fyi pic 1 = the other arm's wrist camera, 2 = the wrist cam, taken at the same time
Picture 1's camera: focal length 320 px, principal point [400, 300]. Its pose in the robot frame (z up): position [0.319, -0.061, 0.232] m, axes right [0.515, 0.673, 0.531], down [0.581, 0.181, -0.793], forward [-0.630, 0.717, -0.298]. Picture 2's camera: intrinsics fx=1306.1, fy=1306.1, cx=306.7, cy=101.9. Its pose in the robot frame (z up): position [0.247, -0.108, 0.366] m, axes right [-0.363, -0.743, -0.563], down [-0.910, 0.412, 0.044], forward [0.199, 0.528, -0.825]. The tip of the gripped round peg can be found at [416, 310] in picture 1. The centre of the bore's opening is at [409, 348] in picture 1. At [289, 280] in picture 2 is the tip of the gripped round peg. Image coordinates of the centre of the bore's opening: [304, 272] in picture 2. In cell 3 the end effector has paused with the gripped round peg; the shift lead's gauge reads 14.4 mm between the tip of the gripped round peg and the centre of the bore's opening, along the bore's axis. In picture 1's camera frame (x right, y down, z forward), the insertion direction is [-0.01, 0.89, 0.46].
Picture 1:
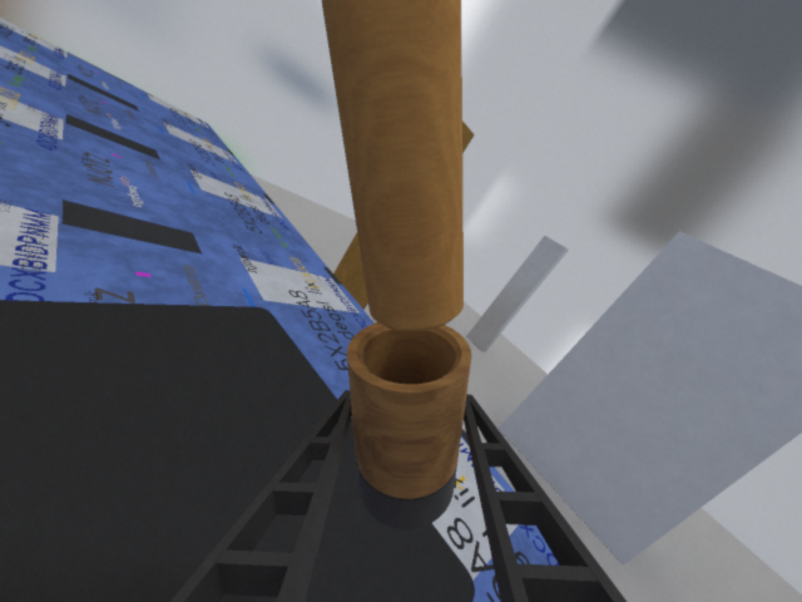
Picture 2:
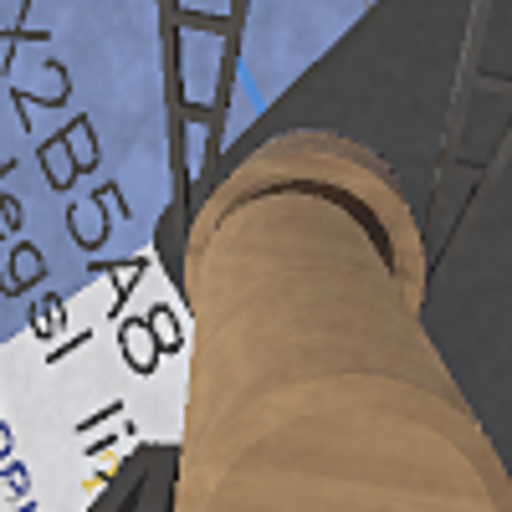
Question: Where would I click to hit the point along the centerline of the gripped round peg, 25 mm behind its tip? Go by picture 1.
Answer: [409, 226]

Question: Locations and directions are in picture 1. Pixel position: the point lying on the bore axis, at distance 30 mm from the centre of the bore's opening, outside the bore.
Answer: [411, 259]

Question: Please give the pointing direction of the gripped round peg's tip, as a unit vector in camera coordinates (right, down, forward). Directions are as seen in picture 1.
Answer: [0.09, 0.89, 0.44]

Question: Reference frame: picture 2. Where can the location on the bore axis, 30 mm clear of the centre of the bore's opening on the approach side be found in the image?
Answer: [296, 308]

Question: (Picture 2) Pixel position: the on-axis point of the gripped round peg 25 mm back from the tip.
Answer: [297, 320]

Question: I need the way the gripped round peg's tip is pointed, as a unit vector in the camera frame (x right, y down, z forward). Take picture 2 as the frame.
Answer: [-0.06, -0.08, 0.99]

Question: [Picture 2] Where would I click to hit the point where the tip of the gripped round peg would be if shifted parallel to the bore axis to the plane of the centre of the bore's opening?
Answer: [293, 264]

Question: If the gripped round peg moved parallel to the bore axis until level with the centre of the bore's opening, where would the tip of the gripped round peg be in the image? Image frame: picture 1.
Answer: [415, 350]

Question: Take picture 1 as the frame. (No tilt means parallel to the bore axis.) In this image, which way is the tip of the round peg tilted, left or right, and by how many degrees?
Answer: Right, 6 degrees

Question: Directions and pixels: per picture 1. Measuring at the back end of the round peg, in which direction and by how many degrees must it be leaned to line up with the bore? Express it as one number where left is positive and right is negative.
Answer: -6°

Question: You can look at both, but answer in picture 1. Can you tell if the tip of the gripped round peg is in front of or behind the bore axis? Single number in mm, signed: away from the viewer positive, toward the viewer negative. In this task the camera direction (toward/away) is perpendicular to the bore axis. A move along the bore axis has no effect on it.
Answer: -0.8

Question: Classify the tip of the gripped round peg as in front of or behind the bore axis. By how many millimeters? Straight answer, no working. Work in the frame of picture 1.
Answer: 0.8 mm in front

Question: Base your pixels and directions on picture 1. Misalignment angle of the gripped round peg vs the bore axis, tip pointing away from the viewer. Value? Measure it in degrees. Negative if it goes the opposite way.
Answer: -1

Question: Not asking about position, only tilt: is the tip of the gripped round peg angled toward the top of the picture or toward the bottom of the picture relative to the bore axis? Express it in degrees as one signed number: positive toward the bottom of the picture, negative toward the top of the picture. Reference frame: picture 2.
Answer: -2

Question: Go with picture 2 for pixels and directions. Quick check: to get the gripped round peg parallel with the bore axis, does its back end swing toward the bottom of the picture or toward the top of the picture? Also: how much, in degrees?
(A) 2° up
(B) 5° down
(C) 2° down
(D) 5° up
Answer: A

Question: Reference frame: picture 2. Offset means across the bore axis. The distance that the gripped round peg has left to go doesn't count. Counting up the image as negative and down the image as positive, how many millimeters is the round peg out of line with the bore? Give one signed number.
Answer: -1.3 mm

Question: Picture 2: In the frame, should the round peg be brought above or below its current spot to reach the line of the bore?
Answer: Below
